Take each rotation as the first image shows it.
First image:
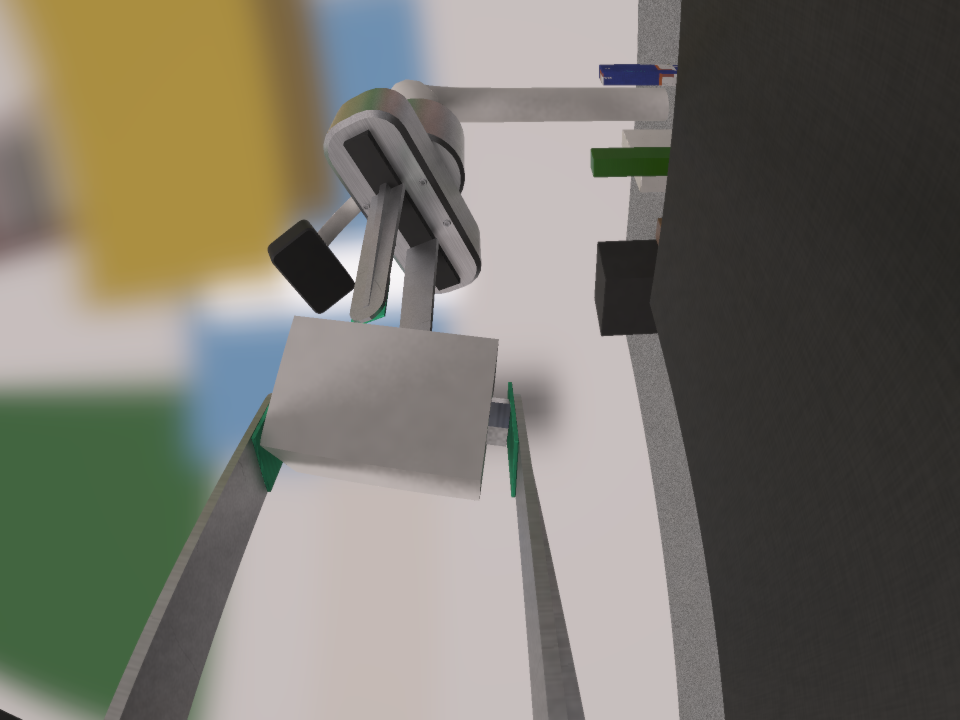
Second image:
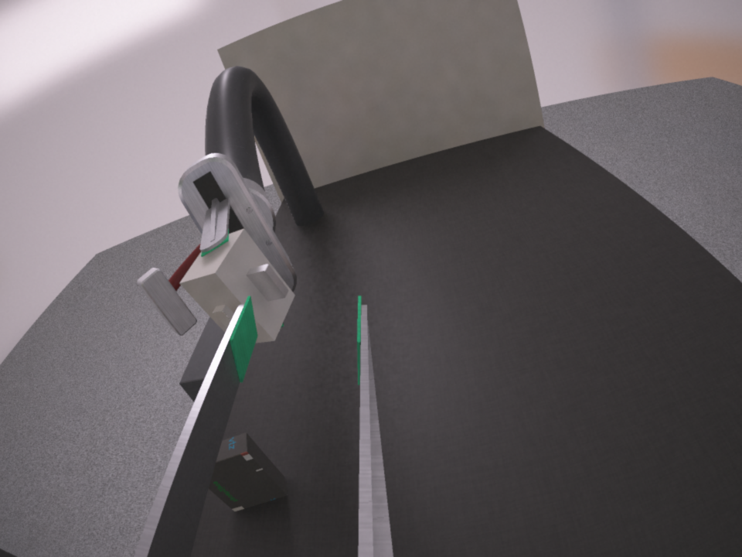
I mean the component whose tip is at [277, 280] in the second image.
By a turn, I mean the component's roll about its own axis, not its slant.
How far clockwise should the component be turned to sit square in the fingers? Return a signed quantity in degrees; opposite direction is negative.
-8
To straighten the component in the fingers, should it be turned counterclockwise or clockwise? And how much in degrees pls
counterclockwise, 8°
